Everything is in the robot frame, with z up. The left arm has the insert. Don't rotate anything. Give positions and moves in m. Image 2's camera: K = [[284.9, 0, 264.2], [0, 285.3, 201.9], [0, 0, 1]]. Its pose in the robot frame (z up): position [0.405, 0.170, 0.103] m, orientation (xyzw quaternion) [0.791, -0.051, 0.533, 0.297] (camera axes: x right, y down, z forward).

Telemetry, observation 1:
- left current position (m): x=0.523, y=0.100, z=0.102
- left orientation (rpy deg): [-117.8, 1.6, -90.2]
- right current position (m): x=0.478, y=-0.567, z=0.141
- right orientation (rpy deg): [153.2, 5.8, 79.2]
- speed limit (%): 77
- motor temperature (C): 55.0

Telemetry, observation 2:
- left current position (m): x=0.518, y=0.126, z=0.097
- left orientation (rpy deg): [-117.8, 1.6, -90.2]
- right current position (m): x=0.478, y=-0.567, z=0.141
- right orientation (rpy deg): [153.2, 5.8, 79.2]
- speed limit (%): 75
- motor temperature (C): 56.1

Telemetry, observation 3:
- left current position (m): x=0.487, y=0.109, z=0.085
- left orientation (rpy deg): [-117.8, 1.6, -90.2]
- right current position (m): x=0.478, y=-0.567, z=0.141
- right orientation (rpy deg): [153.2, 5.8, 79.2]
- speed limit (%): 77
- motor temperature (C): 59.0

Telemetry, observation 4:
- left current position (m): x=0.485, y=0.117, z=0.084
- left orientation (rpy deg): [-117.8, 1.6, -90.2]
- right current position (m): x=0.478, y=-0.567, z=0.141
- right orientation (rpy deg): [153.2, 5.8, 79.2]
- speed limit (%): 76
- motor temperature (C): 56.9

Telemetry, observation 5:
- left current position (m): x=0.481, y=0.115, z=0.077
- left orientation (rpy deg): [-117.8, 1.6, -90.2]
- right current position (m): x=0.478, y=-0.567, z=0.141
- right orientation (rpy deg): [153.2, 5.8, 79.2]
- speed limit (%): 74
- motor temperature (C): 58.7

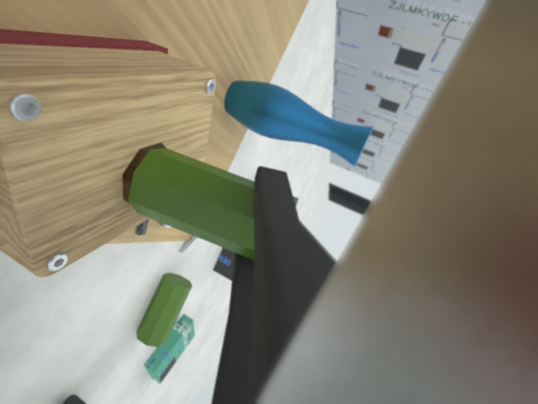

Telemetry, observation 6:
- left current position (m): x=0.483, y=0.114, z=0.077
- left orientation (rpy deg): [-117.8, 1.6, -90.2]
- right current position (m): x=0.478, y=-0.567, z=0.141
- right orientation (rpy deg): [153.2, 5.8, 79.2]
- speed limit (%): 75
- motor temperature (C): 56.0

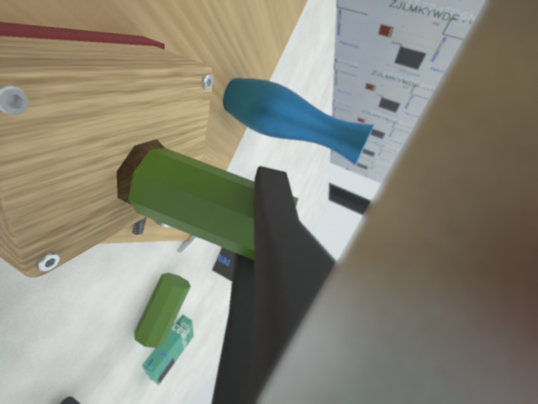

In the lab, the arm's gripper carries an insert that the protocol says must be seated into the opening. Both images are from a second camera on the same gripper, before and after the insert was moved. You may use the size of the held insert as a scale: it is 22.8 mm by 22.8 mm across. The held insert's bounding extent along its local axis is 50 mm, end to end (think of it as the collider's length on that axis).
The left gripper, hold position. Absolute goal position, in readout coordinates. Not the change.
x=0.483, y=0.114, z=0.077
